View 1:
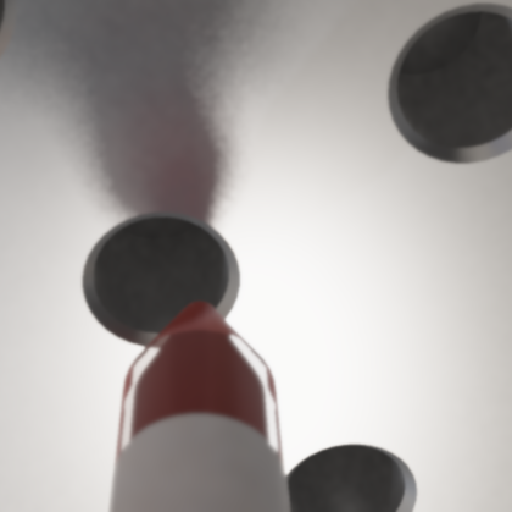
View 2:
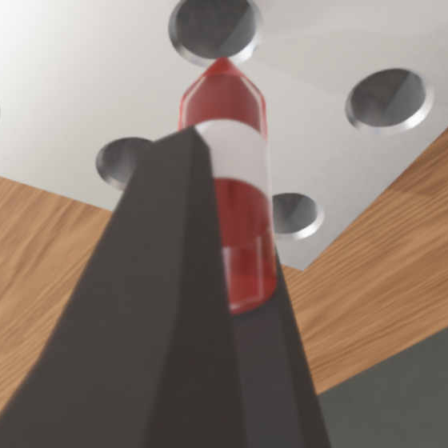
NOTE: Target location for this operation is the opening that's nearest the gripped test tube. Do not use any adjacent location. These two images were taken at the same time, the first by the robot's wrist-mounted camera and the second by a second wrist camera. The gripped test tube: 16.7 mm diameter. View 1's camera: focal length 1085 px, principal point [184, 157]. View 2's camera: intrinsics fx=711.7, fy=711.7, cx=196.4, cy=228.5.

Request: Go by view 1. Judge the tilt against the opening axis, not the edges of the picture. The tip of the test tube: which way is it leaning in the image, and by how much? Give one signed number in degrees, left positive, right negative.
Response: -3°
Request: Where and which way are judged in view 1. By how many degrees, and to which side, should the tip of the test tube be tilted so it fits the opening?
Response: 3° to the left
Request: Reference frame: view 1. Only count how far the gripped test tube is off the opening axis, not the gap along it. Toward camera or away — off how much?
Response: 1 mm away from the camera.
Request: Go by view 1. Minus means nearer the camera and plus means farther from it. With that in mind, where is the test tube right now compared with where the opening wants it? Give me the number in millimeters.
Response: +1 mm
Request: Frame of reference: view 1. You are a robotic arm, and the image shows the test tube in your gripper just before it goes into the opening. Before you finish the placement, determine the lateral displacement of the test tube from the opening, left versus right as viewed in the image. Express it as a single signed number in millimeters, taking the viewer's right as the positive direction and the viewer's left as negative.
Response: +4 mm
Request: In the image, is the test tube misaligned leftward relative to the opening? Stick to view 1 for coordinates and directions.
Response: No
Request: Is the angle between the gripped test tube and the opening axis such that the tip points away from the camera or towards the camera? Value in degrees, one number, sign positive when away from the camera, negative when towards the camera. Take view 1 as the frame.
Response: 0
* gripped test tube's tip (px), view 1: [199, 316]
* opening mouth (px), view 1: [161, 282]
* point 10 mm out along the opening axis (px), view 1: [164, 328]
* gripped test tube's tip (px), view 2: [223, 65]
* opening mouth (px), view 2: [215, 29]
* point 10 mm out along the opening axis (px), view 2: [216, 58]
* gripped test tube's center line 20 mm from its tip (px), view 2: [222, 126]
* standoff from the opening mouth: 7 mm
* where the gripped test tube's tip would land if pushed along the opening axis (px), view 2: [222, 46]
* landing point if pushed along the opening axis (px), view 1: [196, 286]
